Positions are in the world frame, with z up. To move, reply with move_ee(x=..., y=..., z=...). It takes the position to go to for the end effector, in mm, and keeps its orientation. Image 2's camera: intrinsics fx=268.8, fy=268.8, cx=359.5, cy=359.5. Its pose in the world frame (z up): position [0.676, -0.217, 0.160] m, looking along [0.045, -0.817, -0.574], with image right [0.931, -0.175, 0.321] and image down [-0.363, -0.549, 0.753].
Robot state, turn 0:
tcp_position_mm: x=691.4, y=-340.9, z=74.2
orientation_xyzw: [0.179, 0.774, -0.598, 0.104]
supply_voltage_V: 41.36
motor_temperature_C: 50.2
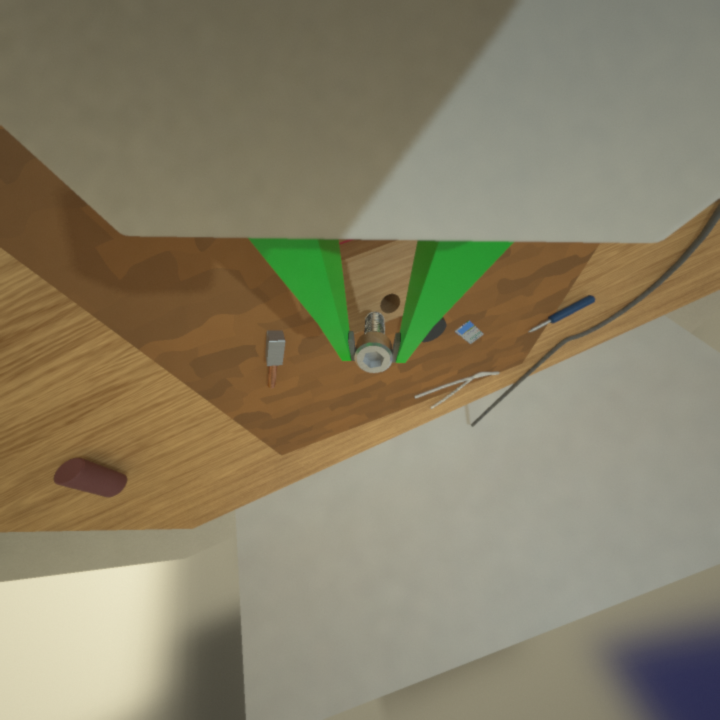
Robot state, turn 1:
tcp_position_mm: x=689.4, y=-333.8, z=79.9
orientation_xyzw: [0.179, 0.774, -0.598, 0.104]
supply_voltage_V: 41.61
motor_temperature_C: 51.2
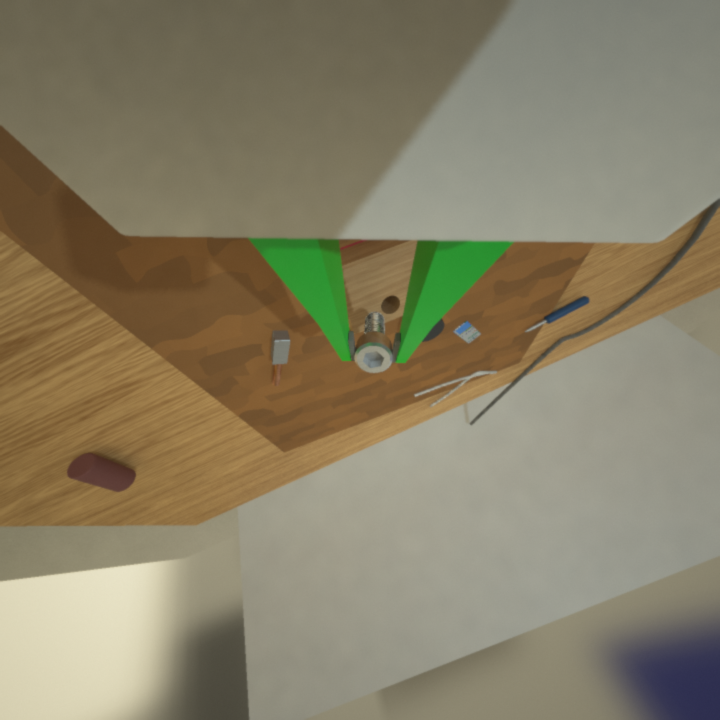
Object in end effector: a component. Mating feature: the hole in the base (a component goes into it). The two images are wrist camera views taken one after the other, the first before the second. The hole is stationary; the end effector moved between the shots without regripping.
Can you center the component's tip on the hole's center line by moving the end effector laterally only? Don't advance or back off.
move_ee(x=705.2, y=-338.0, z=81.0)
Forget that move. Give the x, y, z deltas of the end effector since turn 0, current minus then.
x=-2.0, y=7.1, z=5.7
